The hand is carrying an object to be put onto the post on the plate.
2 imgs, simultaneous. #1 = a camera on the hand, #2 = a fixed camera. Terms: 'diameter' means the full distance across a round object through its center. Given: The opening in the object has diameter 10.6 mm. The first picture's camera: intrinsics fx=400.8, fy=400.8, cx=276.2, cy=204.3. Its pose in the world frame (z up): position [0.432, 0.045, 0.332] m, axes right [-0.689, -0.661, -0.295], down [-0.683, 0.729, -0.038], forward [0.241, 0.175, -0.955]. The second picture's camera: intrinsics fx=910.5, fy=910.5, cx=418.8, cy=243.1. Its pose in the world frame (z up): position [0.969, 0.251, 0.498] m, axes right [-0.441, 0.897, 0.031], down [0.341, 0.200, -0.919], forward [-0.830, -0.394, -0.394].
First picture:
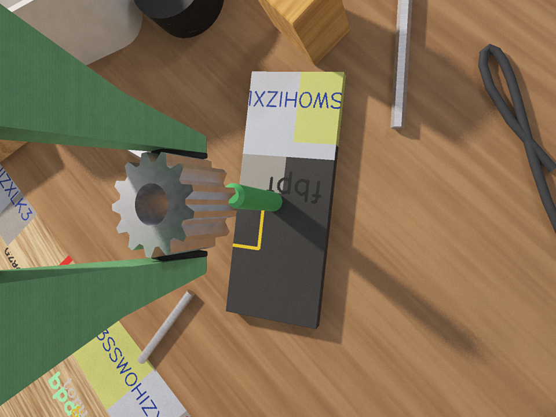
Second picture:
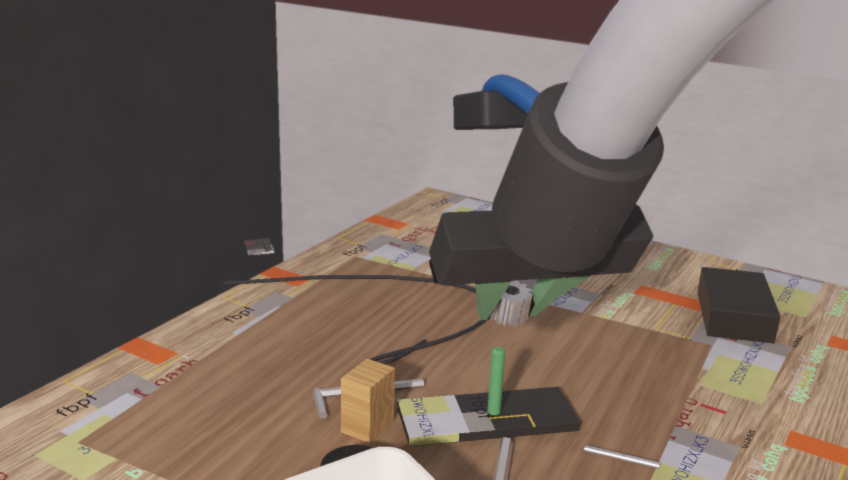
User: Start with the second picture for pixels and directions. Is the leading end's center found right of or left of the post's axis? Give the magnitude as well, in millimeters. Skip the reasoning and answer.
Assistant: 4 mm right
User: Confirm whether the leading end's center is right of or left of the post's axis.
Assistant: right
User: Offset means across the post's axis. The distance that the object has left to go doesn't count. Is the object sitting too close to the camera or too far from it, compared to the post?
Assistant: Too far
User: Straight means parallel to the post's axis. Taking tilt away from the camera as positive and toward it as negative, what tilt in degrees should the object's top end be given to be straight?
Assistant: +6.5°
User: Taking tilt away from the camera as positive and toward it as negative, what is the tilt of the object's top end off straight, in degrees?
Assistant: -6.5°
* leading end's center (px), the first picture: [197, 204]
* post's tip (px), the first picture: [231, 195]
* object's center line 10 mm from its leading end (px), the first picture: [175, 204]
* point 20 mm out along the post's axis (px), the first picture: [204, 191]
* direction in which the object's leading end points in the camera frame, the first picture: [0.43, 0.00, 0.90]
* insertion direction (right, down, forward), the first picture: [0.30, 0.04, 0.95]
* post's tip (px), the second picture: [498, 349]
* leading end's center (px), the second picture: [507, 315]
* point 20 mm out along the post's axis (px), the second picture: [500, 321]
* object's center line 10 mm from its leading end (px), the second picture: [509, 302]
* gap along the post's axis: 24 mm
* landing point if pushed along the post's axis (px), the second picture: [504, 348]
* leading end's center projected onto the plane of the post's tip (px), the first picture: [231, 207]
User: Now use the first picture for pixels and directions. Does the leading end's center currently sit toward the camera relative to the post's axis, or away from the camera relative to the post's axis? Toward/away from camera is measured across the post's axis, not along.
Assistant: toward
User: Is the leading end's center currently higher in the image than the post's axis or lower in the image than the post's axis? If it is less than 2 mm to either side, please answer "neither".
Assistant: lower
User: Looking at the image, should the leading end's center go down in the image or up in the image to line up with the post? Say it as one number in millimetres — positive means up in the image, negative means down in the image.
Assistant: 4
